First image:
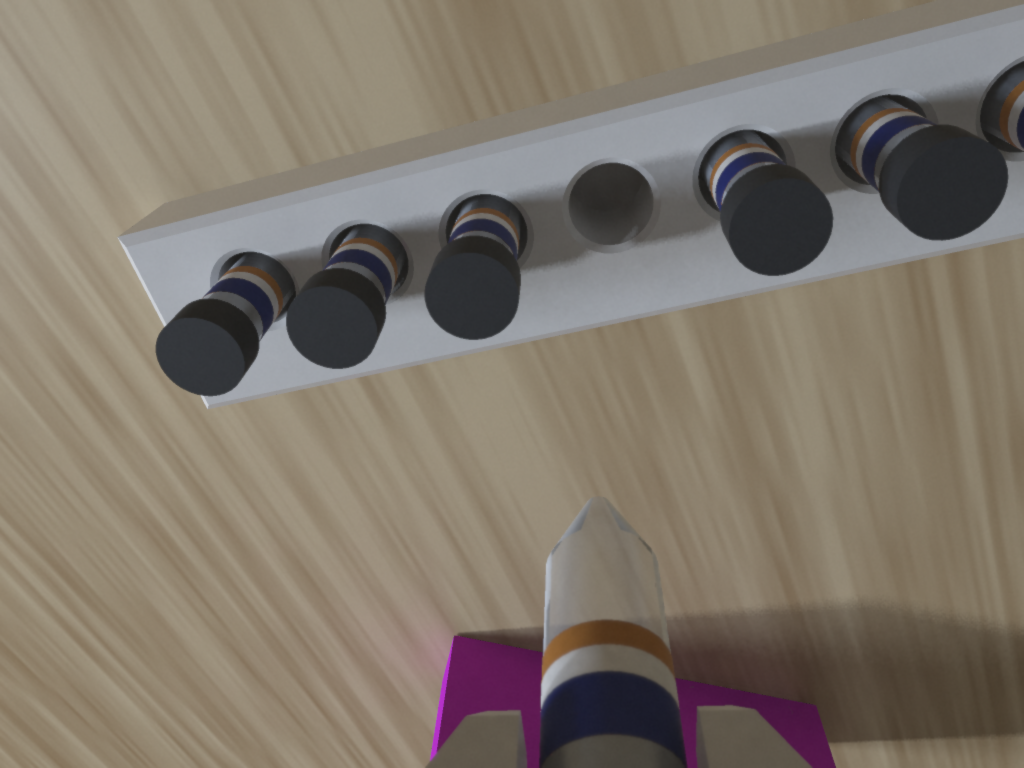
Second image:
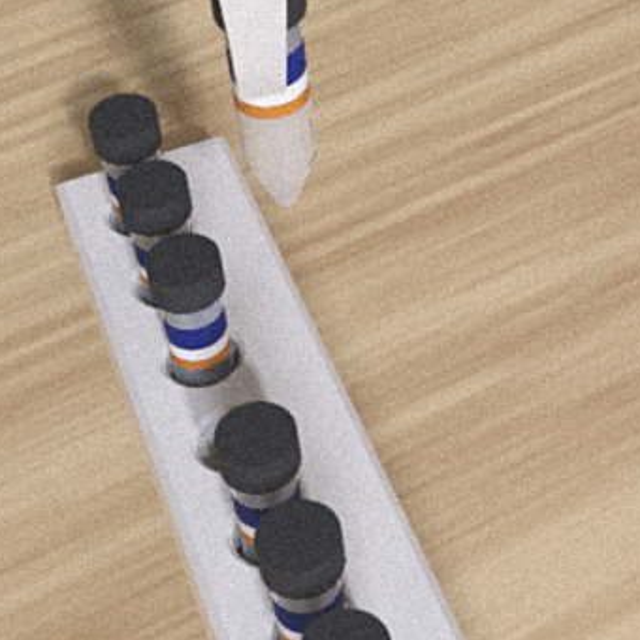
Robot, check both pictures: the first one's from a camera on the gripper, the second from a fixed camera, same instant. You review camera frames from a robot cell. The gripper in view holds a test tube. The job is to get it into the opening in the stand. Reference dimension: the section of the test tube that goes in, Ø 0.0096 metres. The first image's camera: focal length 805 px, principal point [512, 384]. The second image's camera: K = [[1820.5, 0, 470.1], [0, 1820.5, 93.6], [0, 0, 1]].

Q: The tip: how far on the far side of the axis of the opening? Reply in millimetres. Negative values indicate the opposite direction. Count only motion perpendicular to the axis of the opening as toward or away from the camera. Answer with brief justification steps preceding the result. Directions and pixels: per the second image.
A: The second image: tip at [286, 200], opening at [235, 437]
The first image: tip at [598, 506], opening at [611, 206]
Let g be the gap along the axis, d the offset away from the second image's camera, and s the offset to the right in the second image
s ≈ 12.6 mm
In the second image it looks 28.9 mm out along the axis: 0.64 g + 0.77 d - 0.03 s = 28.9
In the first image it looks -5.8 mm across the axis (right is positive): 0.99 d - 0.15 s = -5.8
Solving: g = 50.5 mm, d = -3.9 mm
So: -3.9
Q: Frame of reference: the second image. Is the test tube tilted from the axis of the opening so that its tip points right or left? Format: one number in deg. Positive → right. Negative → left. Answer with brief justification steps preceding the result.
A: Tip at [286, 200]
10 mm back along its center line: [278, 144]
If it were straight, that would be at [278, 144]
The difference has a component of 0.5 px right
At about 7.79 px/mm, that's 0.5 / 7.79 = 0.1 mm
Its back end leans asin(0.1 / 10) = 1° that way, so its tip points left
So: -1
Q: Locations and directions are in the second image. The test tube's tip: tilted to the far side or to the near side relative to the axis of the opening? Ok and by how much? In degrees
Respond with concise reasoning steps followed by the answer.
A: Tip at [286, 200]
10 mm back along its center line: [278, 144]
If it were straight, that would be at [278, 144]
The difference has a component of 0.3 px to the near side
At about 5.13 px/mm, that's 0.3 / 5.13 = 0.1 mm
Its back end leans asin(0.1 / 10) = 1° that way, so its tip points to the far side
So: 1° to the far side
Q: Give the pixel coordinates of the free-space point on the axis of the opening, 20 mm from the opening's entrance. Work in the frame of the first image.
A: [620, 259]
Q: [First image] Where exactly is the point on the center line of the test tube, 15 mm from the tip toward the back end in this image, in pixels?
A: [605, 628]
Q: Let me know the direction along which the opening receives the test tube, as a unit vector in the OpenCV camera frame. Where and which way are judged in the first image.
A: [0.05, -0.50, 0.86]
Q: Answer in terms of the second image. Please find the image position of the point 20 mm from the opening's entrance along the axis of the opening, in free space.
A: [218, 349]
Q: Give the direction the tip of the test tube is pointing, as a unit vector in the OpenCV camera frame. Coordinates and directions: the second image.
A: [0.03, 0.76, 0.65]
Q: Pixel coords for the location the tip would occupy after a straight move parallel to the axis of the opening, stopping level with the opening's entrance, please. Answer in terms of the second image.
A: [322, 442]
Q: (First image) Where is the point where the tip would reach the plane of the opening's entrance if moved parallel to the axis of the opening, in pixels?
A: [585, 291]
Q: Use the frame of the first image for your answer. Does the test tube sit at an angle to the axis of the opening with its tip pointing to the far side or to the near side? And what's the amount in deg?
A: 0°
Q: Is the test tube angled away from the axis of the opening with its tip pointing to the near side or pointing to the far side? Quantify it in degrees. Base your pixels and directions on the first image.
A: 0°
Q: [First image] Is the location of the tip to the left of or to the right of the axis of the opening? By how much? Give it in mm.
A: 5.0 mm left
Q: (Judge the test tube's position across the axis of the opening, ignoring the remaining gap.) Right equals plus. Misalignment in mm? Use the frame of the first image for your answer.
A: -5.0 mm
